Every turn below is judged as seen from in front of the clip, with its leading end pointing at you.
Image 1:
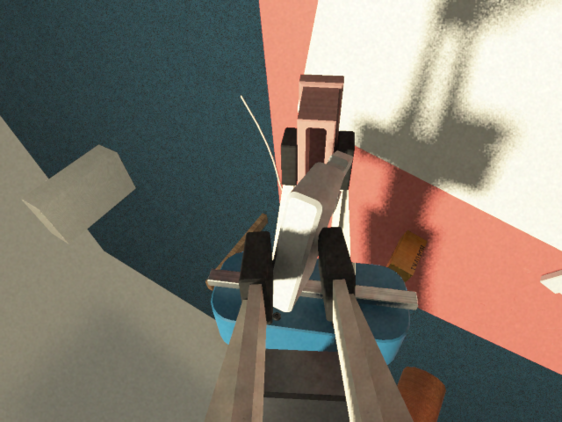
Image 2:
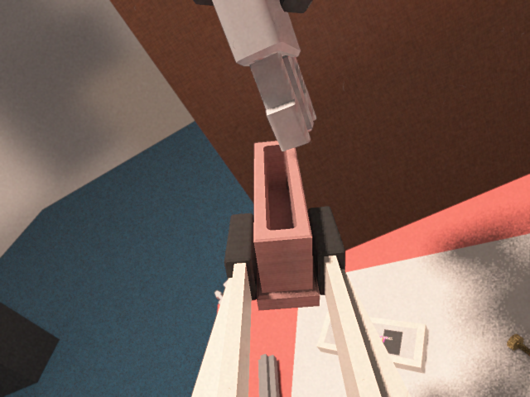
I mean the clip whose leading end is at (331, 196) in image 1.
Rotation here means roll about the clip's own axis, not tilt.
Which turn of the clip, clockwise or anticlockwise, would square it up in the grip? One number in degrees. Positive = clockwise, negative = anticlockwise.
15
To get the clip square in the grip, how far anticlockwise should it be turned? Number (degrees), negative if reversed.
-15
